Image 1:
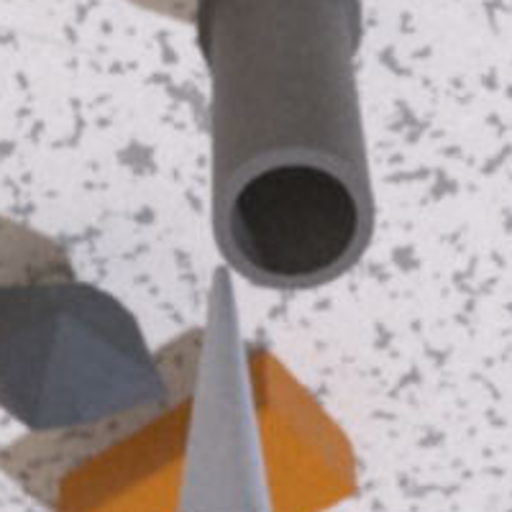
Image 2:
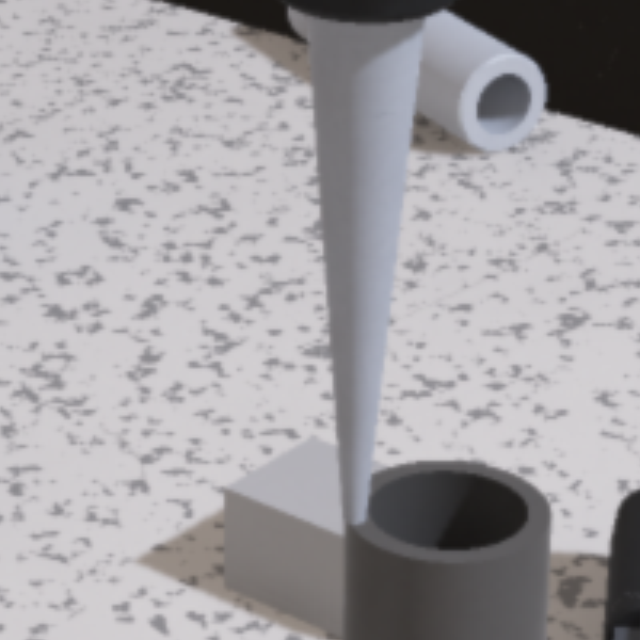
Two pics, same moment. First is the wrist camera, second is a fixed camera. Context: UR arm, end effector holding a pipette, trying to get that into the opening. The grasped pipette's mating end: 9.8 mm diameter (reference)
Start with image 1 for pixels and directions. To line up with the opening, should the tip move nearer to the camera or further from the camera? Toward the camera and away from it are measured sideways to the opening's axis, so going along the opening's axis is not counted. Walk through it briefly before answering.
Image 1: tip at (222, 271), opening at (293, 221)
Image 2: tip at (354, 518), opening at (448, 509)
Let g be the gap along the axis, d the offset away from image 1's camera, and s the offset to the right in image 1
s ≈ -7.9 mm
In image 1 it looks 4.7 mm out along the axis: 0.52 g + 0.85 d + 0.04 s = 4.7
In image 2 it looks -1.0 mm out along the axis: 0.88 g - 0.48 d + 0.01 s = -1.0
Solving: g = 1.6 mm, d = 4.9 mm
=> Nearer
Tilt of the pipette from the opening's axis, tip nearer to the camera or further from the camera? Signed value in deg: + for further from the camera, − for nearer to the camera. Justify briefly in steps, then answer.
Tip at (222, 271)
30 mm back along its center line: (223, 451)
If it were straight, that would be at (223, 446)
The difference has a component of 4.2 px further from the camera
At about 8.22 px/mm, that's 4.2 / 8.22 = 0.5 mm
Its rear end leans asin(0.5 / 30) = 1° that way, so its tip points nearer to the camera
=> -1
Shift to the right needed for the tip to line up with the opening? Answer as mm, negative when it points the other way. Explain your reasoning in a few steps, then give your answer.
Tip at (222, 271), opening at (293, 221)
Gap along the axis ≈ 1.6 mm
Pushed straight in, it lands at (221, 263)
Its miss has a component of 73.2 px to the left
Scale that way ≈ 9.25 px/mm
Offset = 73.2 / 9.25 = 7.9 mm
=> 7.9
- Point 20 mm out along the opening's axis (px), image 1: (301, 329)
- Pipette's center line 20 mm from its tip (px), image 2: (359, 299)
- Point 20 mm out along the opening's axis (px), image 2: (455, 293)
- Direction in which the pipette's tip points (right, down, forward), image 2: [-0.02, 0.96, 0.29]
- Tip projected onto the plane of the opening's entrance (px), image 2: (353, 535)
